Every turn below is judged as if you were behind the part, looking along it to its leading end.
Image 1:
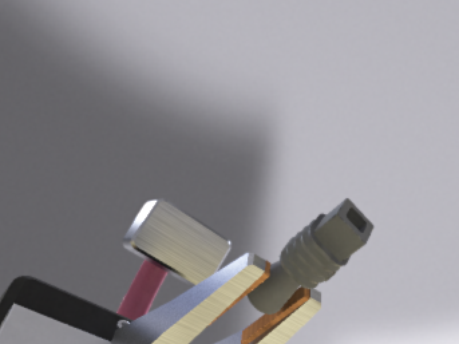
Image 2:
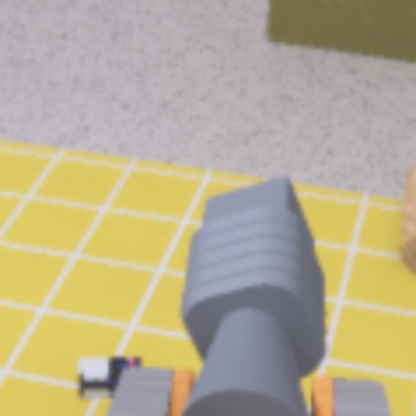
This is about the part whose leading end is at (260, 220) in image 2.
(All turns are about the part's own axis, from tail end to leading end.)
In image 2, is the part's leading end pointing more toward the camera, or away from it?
away
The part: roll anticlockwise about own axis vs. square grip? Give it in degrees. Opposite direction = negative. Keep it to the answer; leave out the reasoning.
23
